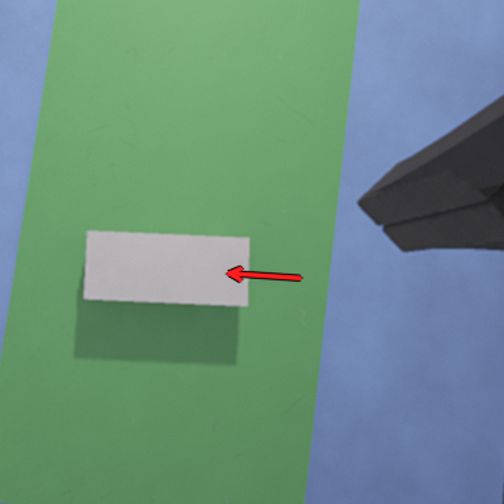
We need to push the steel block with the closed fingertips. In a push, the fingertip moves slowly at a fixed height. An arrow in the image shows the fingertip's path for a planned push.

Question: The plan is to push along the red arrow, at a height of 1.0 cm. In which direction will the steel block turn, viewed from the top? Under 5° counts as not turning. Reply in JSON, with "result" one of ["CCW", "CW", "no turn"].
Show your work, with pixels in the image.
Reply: The push goes from [299, 278] to [229, 273].
In the image, it goes mostly left.
The center of mass is at [165, 269].
The push's line passes through the center of mass.
Pushing left, through the center of mass, slides it with almost no turn.
Answer: {"result": "no turn"}
